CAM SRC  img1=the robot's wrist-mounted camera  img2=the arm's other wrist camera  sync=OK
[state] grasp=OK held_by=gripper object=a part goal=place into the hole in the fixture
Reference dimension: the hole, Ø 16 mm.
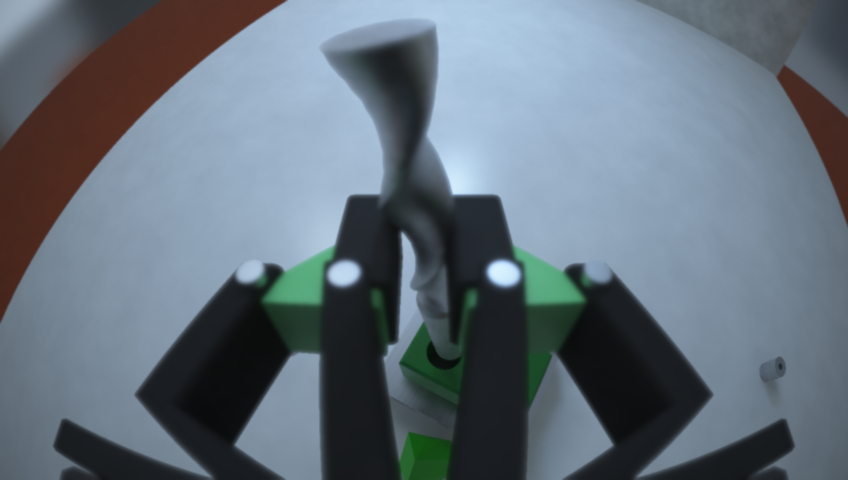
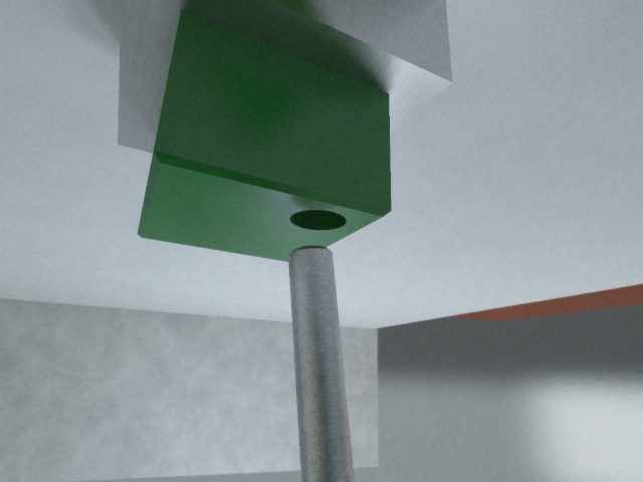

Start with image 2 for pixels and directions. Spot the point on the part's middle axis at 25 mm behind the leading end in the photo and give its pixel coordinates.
(317, 342)
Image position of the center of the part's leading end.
(310, 250)
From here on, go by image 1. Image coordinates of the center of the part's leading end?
(450, 346)
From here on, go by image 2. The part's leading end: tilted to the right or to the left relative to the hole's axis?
Left
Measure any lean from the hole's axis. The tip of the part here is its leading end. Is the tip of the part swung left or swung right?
It's swung left.
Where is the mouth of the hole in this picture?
(318, 220)
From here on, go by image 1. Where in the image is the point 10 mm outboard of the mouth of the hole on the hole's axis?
(445, 346)
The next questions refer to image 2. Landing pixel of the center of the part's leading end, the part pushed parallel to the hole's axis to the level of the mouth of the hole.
(311, 221)
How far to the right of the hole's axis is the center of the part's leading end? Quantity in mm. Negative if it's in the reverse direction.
-1.9
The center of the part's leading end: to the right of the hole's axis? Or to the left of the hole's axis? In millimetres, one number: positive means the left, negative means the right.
1.9
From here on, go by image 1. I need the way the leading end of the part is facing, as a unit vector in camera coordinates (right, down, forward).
[0.12, 0.50, 0.86]
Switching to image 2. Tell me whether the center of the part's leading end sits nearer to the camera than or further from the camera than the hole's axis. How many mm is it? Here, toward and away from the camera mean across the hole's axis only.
Further, 0.7 mm
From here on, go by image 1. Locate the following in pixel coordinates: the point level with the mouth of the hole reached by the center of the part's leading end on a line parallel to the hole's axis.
(448, 350)
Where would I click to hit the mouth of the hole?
(444, 352)
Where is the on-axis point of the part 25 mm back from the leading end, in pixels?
(446, 330)
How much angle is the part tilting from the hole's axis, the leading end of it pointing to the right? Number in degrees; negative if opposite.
7
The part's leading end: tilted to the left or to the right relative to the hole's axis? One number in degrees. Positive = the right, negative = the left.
7
